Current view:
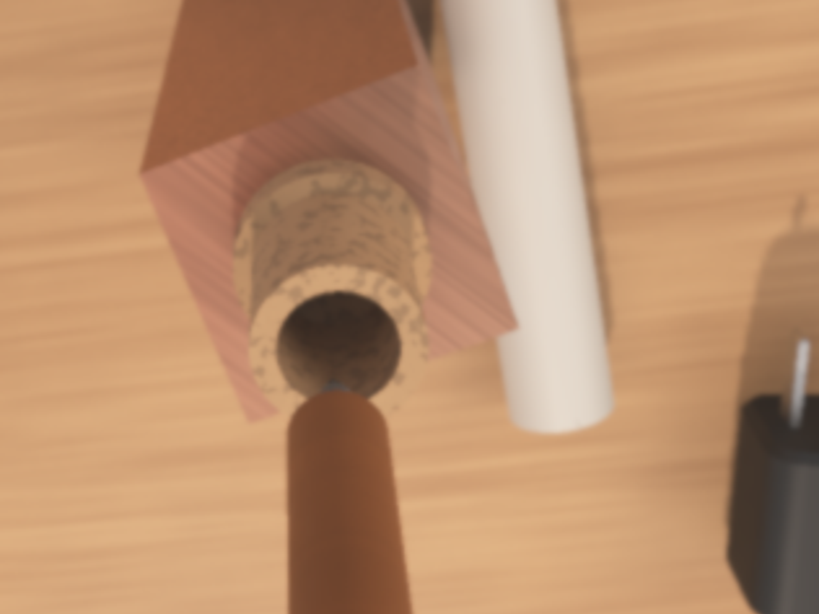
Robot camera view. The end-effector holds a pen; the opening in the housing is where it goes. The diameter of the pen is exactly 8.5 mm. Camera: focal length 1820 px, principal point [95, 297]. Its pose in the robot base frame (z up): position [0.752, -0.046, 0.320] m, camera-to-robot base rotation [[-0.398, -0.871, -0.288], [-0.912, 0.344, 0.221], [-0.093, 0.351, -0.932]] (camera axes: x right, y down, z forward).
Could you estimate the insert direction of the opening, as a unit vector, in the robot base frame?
[0.00, 0.00, -1.00]
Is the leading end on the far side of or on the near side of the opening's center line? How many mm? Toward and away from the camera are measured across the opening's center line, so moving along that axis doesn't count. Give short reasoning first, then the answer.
Leading end at [333, 383], opening at [338, 349]
Gap along the axis ≈ 7.0 mm
Pushed straight in, it lands at [331, 353]
Its miss has a component of 3.6 px to the far side
Scale that way ≈ 9.97 px/mm
Offset = 3.6 / 9.97 = 0.4 mm
Final answer: far side, 0.4 mm
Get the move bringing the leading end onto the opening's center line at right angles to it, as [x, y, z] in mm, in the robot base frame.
[0.2, -0.7, 0.0]
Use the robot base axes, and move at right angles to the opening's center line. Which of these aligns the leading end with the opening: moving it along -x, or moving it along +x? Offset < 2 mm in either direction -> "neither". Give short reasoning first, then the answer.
Move right ≈ 0.7 mm, along [-0.29, -0.96, 0.00]
Move to the far side ≈ -0.4 mm, along [-0.96, 0.29, 0.00]
x: 0.7 × -0.29 + -0.4 × -0.96 = 0.2 mm
Final answer: neither
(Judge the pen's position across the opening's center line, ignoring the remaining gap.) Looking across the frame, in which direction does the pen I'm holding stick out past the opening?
To the left.
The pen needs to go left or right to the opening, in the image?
Right
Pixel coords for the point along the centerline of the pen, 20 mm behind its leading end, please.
[340, 483]
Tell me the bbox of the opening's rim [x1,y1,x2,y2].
[275, 290, 401, 406]
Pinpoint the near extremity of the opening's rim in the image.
[333, 290]
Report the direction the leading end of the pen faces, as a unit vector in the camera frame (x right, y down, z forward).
[0.09, -0.35, 0.93]
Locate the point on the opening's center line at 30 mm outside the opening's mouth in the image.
[350, 495]
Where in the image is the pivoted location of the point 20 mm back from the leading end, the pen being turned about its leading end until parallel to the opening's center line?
[340, 482]
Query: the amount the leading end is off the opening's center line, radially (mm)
0.8 mm
